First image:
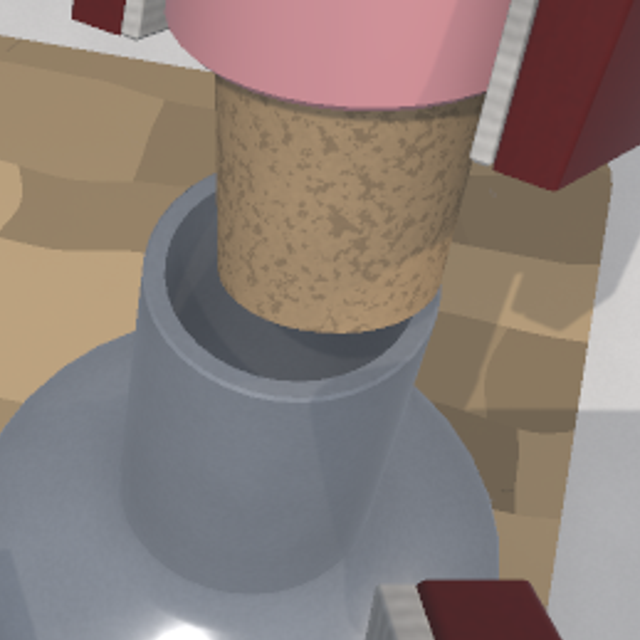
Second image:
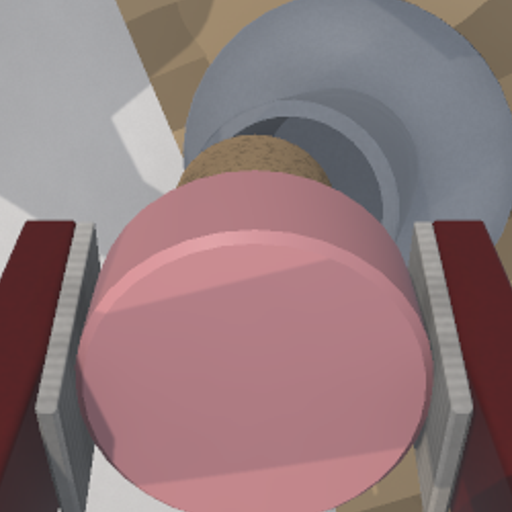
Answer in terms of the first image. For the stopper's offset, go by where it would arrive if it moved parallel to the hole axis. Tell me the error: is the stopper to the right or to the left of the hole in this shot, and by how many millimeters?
To the right, 4 millimeters
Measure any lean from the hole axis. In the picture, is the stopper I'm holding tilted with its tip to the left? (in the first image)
No
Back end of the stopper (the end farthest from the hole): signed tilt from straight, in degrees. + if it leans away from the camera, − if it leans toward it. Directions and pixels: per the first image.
19.3°
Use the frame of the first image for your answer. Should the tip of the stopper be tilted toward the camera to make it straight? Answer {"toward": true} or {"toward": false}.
{"toward": false}
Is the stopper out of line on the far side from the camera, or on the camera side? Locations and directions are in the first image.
On the camera side, 2 mm.
